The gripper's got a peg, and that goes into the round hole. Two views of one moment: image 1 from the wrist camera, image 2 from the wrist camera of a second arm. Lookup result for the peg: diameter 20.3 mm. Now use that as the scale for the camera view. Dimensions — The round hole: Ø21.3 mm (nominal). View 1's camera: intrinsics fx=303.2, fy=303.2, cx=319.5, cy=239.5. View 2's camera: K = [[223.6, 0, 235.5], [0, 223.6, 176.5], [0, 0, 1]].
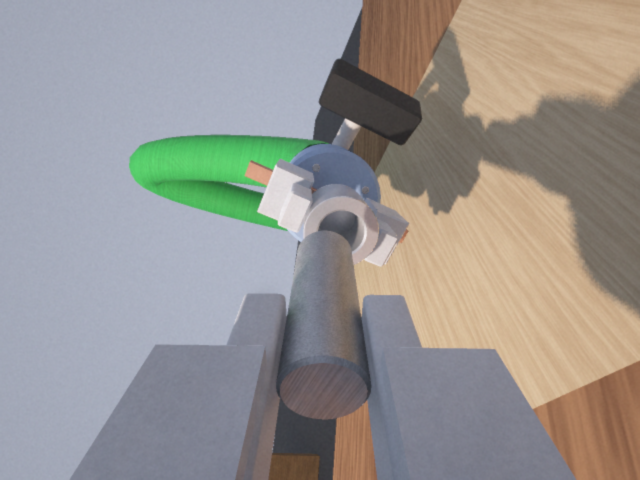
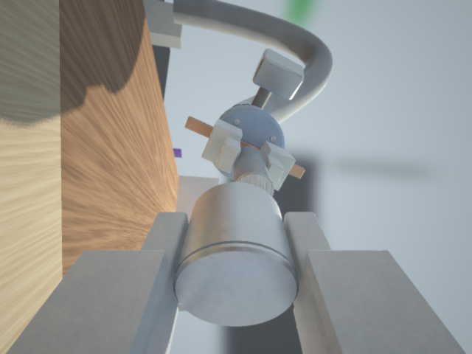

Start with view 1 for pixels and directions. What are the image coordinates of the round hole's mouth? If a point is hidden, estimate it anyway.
(341, 233)
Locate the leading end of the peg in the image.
(324, 253)
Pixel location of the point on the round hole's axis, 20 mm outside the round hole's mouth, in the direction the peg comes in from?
(347, 250)
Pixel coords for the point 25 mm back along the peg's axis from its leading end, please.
(324, 296)
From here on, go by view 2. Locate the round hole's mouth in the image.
(235, 219)
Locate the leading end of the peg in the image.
(253, 191)
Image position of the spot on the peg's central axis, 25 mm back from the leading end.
(250, 174)
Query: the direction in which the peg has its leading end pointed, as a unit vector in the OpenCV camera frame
[-0.01, 0.36, -0.93]
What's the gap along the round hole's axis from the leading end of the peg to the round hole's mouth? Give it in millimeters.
24 mm
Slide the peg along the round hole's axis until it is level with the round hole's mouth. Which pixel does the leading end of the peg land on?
(257, 225)
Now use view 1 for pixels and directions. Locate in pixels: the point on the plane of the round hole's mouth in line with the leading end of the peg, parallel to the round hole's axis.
(321, 232)
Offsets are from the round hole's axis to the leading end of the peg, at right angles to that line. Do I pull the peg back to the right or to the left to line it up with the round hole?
right
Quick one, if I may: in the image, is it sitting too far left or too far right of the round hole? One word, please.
left
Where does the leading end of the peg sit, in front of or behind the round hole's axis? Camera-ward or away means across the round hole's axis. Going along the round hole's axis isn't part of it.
In front
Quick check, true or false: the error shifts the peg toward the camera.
True
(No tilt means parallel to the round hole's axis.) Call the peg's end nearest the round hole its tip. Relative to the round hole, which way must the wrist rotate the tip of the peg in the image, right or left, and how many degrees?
Left, 6 degrees
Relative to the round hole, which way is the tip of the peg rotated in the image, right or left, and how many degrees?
Right, 6 degrees
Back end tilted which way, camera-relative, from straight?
Away from the camera.
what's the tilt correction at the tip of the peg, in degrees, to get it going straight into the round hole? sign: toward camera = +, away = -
-7°
